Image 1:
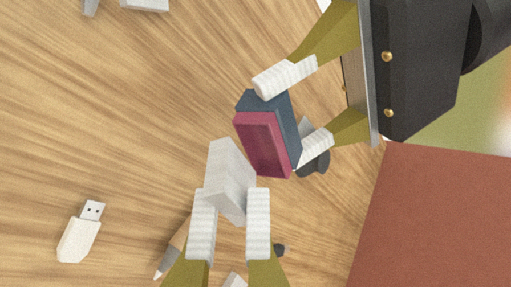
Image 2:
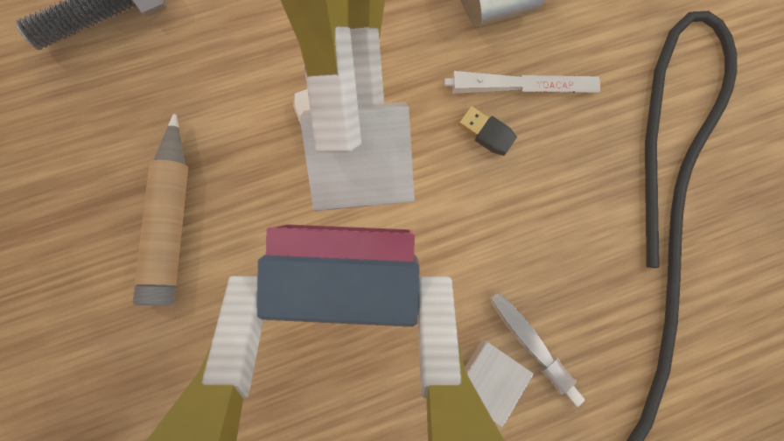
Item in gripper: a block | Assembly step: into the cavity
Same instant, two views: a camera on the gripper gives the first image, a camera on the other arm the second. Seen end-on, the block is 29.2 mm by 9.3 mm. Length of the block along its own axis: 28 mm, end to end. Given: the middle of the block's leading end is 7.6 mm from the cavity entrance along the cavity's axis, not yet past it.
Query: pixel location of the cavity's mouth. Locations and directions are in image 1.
(261, 152)
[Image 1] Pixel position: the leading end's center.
(234, 157)
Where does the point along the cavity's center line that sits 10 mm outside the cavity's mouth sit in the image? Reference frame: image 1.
(254, 169)
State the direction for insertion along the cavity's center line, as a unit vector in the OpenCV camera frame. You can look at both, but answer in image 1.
[0.35, -0.71, 0.61]
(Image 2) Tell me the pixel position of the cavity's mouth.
(345, 228)
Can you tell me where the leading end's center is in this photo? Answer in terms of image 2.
(364, 201)
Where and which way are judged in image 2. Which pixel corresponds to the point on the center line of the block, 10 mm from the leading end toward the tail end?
(360, 169)
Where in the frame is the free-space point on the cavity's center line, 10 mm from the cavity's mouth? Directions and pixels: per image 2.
(346, 192)
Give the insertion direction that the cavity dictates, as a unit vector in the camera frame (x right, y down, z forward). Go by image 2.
[-0.04, 1.00, 0.04]
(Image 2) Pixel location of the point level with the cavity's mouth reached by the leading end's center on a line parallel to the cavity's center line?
(363, 227)
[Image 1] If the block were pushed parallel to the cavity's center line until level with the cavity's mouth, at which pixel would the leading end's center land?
(240, 145)
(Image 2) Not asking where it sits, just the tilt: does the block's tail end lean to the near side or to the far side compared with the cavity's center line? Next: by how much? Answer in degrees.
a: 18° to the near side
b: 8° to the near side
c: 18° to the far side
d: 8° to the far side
a
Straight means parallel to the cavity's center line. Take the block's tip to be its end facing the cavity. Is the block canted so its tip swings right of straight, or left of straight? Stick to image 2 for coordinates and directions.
Right
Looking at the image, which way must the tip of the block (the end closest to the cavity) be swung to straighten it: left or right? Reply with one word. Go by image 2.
left
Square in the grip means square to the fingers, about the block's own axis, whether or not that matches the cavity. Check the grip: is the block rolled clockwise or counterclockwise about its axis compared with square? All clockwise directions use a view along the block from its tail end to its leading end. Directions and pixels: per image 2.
Counterclockwise
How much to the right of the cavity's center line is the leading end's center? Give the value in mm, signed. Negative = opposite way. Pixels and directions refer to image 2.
+5.2
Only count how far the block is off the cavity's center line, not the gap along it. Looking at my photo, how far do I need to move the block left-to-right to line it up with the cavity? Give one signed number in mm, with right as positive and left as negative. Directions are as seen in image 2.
-5.2 mm
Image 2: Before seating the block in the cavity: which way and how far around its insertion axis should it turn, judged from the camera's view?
clockwise 5°
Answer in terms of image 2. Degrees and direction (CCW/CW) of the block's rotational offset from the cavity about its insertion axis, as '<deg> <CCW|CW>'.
5 CCW
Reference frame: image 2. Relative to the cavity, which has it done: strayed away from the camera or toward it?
away
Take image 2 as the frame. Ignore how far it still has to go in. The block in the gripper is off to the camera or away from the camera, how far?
Away from the camera, 9.2 mm.
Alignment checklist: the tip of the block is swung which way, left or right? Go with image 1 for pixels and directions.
left
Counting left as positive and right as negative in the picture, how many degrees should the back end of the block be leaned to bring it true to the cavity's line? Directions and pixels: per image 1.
19°
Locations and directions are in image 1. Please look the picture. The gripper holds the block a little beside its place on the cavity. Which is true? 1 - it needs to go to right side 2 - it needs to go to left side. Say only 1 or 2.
1
